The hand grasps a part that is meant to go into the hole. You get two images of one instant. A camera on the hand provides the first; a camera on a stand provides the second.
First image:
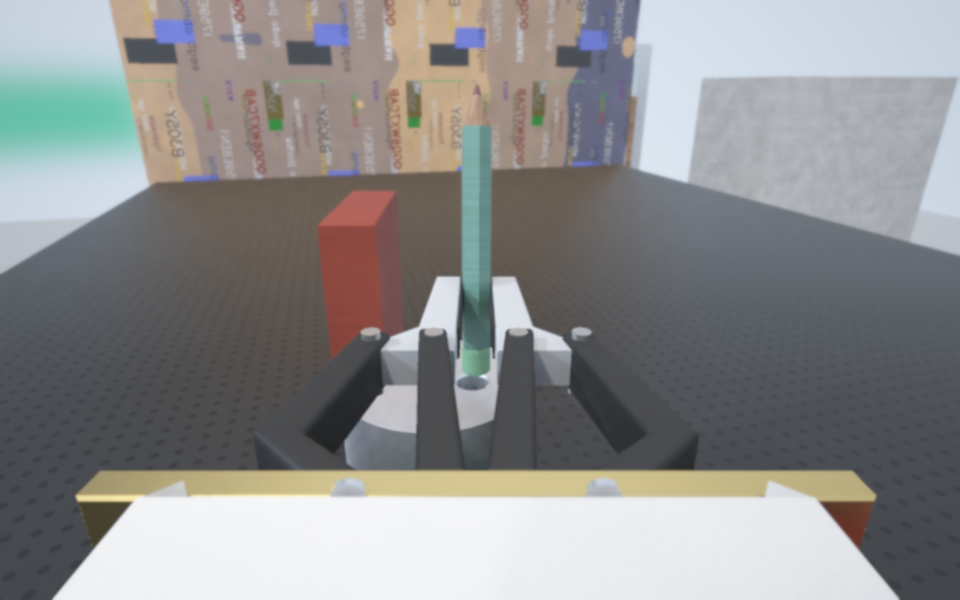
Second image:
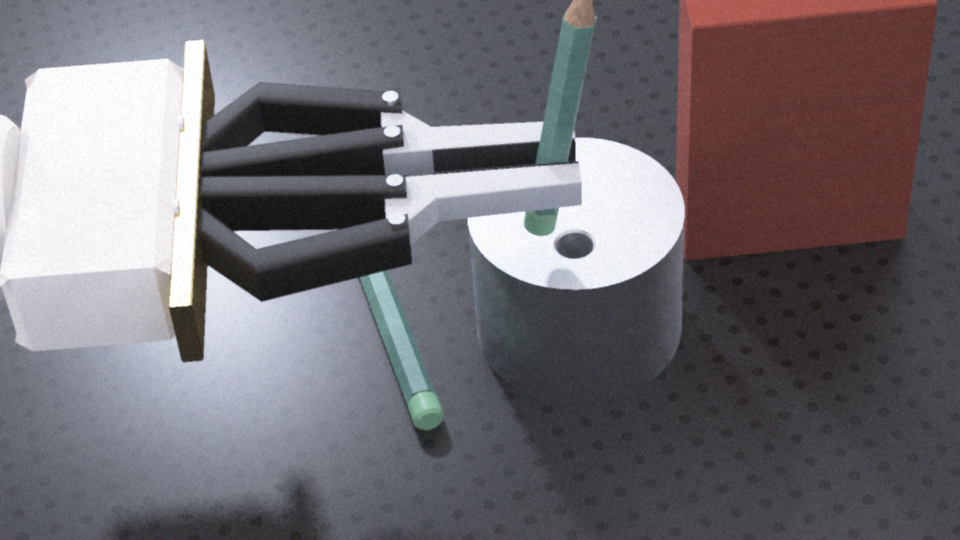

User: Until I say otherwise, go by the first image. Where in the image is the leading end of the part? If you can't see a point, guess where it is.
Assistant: (475, 372)

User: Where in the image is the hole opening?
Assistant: (472, 381)

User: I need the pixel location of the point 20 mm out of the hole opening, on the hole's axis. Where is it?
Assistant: (472, 329)

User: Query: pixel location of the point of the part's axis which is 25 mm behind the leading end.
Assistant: (476, 297)

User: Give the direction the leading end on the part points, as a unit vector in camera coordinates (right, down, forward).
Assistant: [0.00, 0.98, 0.20]

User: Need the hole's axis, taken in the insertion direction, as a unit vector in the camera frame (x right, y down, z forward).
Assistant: [0.00, 0.93, 0.37]

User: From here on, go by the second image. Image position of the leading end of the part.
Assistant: (538, 227)

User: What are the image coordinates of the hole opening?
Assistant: (574, 243)

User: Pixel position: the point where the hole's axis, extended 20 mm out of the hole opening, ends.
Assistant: (573, 194)

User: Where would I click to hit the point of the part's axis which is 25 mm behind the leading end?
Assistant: (551, 163)

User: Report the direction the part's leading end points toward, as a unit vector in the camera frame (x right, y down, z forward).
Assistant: [-0.12, 0.70, 0.71]

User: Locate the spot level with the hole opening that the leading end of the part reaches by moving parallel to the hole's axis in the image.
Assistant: (540, 249)

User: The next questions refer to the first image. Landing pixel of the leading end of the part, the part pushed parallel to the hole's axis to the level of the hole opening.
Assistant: (475, 397)

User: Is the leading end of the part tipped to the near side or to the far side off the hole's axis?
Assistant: Near side

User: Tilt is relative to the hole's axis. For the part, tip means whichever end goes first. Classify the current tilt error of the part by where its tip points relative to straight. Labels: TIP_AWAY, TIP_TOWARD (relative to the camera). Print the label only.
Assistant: TIP_TOWARD

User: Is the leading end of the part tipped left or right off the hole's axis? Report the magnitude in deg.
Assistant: 0 degrees

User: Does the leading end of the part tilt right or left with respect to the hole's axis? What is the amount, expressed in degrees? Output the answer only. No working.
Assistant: 0 degrees

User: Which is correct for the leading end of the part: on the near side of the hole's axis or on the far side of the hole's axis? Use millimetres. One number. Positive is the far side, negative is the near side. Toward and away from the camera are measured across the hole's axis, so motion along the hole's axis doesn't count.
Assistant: -10
